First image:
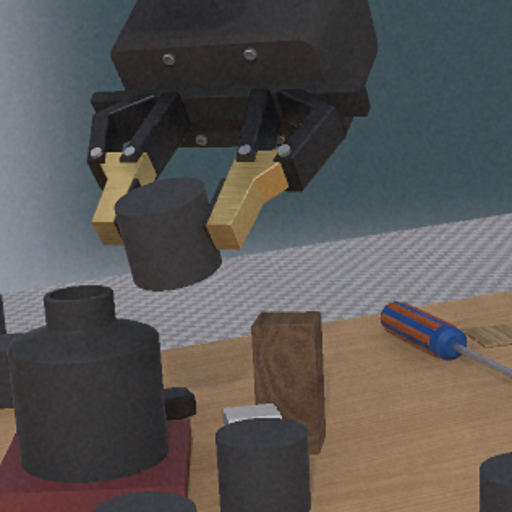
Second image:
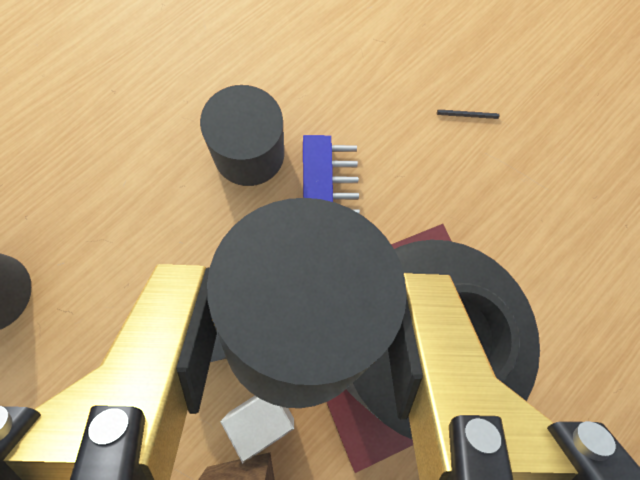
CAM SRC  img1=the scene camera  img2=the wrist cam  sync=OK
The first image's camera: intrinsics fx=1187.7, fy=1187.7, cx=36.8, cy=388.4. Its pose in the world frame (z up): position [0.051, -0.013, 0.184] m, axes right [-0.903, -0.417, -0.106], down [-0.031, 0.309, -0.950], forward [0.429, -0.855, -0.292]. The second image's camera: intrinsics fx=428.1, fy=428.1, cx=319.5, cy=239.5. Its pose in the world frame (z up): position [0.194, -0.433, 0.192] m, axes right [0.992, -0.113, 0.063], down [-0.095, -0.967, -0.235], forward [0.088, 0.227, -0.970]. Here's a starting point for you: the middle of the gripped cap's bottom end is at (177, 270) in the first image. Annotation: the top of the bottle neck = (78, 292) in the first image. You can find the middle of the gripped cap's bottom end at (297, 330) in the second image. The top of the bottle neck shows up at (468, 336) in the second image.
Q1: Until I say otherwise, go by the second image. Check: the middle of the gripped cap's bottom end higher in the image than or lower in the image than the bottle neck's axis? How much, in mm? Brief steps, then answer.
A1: Leading end at (297, 330), bottle neck at (468, 336)
Gap along the axis ≈ 9.9 mm
Pushed straight on, it lands at (296, 331)
Its miss has a component of 4.2 px toward the top of the picture
Scale that way ≈ 3.97 px/mm
Offset = 4.2 / 3.97 = 1.1 mm
Answer: Higher, 1.1 mm
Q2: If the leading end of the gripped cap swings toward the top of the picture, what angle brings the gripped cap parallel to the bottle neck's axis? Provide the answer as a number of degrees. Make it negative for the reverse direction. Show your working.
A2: Leading end at (297, 330)
30 mm back along its center line: (309, 282)
If it were straight, that would be at (299, 325)
The difference has a component of 43.8 px toward the top of the picture
At about 6.0 px/mm, that's 43.8 / 6.0 = 7.3 mm
Its tail end leans asin(7.3 / 30) = 14° that way, so its leading end points toward the bottom of the picture
Answer: 14
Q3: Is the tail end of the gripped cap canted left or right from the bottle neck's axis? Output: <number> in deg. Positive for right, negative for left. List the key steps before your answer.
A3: Leading end at (297, 330)
30 mm back along its center line: (309, 282)
If it were straight, that would be at (299, 325)
The difference has a component of 9.4 px right
At about 5.96 px/mm, that's 9.4 / 5.96 = 1.6 mm
Its tail end leans asin(1.6 / 30) = 3° that way, so its leading end points left
Answer: 3
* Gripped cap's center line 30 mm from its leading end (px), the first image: (159, 197)
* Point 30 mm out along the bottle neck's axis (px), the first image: (70, 218)
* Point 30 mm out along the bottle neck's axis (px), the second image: (530, 333)
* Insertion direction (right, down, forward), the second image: [-0.06, 0.24, 0.97]
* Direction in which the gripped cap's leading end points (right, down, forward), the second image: [-0.11, 0.46, 0.88]
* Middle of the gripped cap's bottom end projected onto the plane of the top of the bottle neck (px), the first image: (179, 296)
